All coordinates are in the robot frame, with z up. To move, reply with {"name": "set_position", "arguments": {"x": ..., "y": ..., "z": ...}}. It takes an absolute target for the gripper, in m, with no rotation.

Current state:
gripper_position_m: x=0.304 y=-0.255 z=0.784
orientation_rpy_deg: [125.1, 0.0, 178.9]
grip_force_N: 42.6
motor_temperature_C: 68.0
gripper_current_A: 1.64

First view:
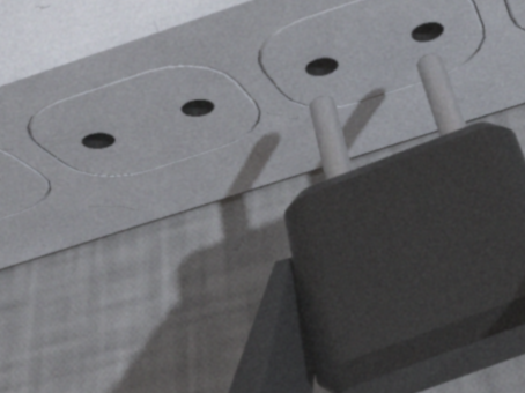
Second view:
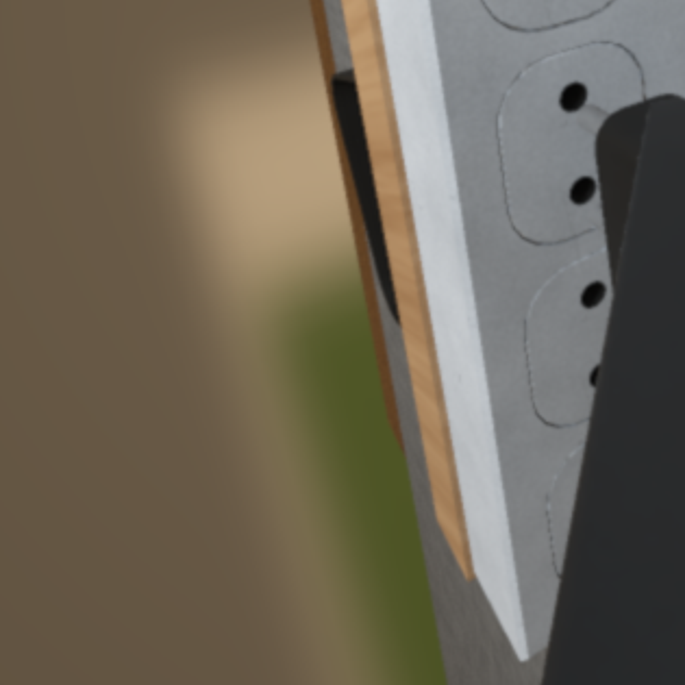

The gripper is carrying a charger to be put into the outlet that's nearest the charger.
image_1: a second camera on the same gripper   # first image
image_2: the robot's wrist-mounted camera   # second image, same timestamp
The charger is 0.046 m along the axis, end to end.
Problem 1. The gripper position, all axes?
x=0.304 y=-0.255 z=0.784
